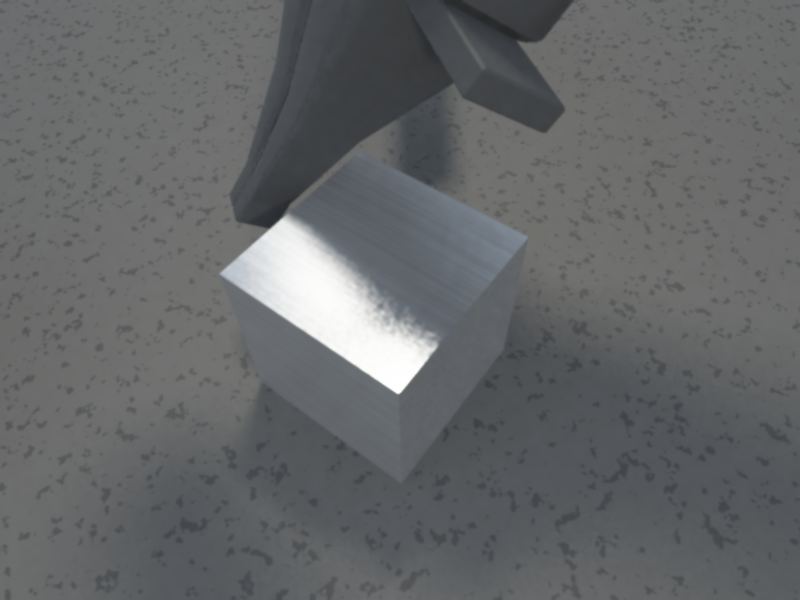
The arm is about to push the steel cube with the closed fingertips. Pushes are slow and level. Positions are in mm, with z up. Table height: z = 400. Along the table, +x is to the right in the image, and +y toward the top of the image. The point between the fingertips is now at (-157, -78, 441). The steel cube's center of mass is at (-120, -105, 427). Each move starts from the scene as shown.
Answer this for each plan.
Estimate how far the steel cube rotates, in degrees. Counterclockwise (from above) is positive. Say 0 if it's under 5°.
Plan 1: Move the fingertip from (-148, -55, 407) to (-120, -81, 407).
-31
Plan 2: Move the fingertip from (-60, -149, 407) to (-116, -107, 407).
0
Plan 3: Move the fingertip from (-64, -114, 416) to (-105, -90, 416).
32
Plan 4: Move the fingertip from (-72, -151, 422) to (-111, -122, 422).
-10
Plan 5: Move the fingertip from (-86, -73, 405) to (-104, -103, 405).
-21
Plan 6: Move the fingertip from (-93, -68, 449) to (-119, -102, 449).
0
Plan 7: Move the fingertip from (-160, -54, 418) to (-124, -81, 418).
-36
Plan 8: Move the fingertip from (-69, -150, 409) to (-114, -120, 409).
-12
